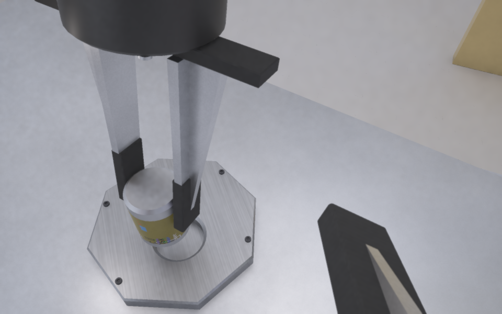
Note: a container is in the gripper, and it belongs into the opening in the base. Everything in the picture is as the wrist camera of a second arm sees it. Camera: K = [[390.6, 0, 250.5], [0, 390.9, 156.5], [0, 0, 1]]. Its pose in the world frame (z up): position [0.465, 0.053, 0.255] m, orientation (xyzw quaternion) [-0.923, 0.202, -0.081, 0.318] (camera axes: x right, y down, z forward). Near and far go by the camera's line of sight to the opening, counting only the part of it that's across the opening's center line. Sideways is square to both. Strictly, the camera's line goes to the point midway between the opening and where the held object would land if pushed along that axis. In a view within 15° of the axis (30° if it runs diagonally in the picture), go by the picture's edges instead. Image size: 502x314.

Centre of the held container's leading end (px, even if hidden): (165, 225)
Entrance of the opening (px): (179, 235)
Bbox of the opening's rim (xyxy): [154, 214, 203, 258]
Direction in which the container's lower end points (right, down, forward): [0.00, 0.63, 0.78]
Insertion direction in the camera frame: [-0.02, 0.62, 0.78]
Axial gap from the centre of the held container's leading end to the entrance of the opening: 21.6 mm
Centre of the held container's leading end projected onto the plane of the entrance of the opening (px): (170, 240)
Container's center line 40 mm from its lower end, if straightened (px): (154, 190)
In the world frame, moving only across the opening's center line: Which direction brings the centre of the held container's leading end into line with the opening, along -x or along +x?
+x
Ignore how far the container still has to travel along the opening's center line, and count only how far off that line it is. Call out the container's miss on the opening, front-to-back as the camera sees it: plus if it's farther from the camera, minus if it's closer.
-1.4 mm
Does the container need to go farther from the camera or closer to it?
Farther from the camera, by 1.4 mm.
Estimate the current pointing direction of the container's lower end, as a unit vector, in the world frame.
[0.02, -0.02, -1.00]
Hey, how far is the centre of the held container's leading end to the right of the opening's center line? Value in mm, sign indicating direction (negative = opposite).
-6.7
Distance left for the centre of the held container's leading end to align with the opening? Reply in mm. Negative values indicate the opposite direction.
-6.7
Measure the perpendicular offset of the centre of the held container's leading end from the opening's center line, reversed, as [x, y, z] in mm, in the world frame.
[6.7, 1.0, 0.0]
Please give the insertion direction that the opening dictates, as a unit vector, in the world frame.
[0.00, 0.00, -1.00]
